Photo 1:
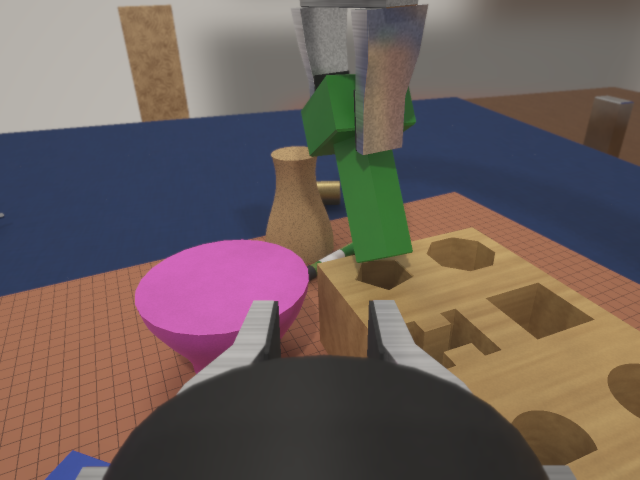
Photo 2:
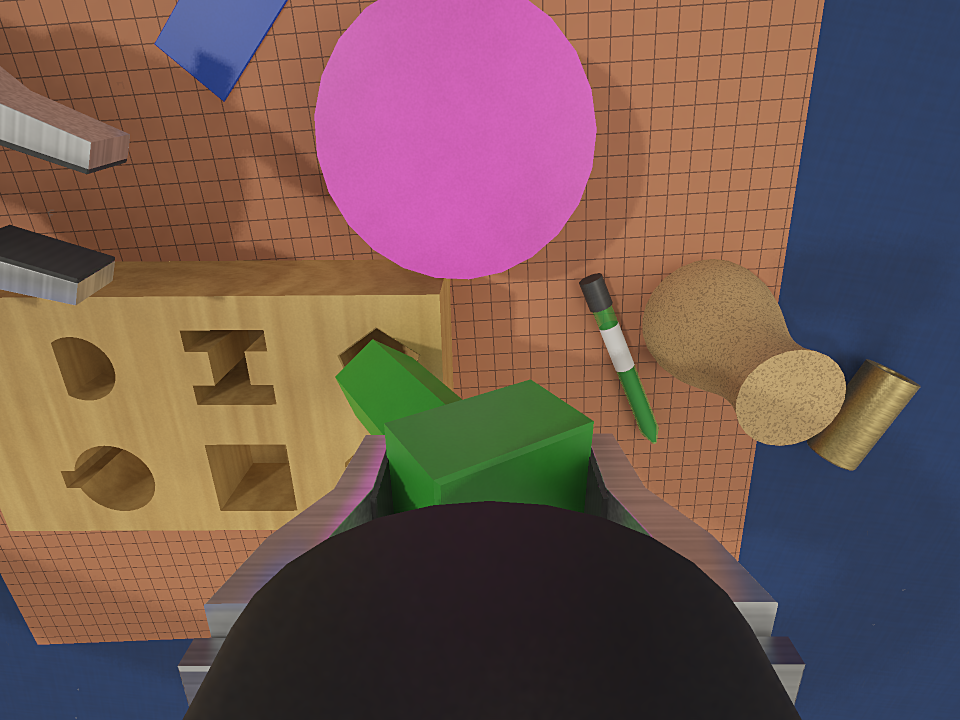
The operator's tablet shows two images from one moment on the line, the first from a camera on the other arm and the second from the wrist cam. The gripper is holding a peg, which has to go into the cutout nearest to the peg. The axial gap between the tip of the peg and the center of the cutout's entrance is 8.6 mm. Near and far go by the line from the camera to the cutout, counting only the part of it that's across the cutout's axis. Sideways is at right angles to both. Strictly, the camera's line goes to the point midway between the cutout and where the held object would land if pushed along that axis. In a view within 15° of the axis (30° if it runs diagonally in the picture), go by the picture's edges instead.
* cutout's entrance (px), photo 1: [382, 272]
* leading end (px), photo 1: [383, 258]
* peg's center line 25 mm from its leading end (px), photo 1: [373, 208]
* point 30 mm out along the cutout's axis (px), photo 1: [385, 219]
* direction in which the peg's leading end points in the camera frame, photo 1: [0.19, 0.98, -0.05]
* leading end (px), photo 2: [375, 378]
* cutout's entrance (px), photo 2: [379, 367]
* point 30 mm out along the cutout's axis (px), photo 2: [362, 407]
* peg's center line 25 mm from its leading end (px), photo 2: [406, 409]
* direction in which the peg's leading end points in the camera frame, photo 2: [-0.53, -0.37, 0.77]
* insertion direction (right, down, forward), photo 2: [0.00, -0.40, 0.92]
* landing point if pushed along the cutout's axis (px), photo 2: [379, 367]
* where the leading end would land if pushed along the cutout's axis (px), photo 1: [383, 272]
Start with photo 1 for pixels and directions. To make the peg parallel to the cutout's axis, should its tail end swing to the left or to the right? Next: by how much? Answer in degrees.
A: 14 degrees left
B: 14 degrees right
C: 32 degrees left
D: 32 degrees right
B
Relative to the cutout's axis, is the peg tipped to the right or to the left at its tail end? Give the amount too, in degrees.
14 degrees left
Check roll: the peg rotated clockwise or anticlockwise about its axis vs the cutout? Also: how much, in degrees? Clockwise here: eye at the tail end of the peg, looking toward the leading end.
0 degrees
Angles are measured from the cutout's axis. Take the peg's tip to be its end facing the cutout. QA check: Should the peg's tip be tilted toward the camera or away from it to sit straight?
The tip should be tilted 30° away from the camera.
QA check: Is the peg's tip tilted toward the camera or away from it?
The tip is tilted 30° toward the camera.
